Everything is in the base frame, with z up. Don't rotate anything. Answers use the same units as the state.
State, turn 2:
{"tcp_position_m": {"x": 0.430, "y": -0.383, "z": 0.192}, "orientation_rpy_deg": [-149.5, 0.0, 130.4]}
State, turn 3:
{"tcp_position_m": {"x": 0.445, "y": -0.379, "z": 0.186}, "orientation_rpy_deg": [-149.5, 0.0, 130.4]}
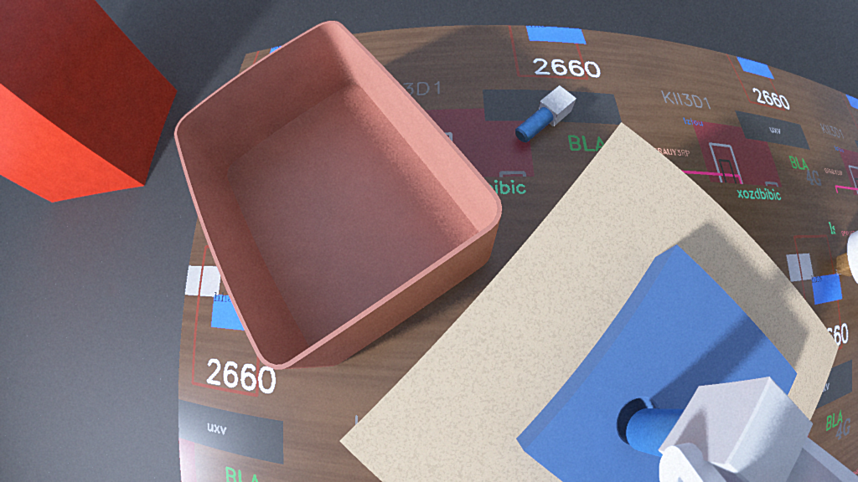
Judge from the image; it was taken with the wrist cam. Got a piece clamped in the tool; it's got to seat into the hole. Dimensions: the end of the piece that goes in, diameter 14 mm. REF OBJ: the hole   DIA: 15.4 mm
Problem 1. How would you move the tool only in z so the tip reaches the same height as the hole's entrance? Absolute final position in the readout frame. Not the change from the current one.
{"x": 0.445, "y": -0.379, "z": 0.183}

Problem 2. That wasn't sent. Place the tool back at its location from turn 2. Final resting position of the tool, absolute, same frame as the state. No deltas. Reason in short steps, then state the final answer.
Now at {"x": 0.445, "y": -0.379, "z": 0.186}
Move by {"x": -0.015, "y": -0.004, "z": 0.006}
x: 0.445 - 0.015 = 0.430
y: -0.379 - 0.004 = -0.383
z: 0.186 + 0.006 = 0.192
Final answer: {"x": 0.430, "y": -0.383, "z": 0.192}
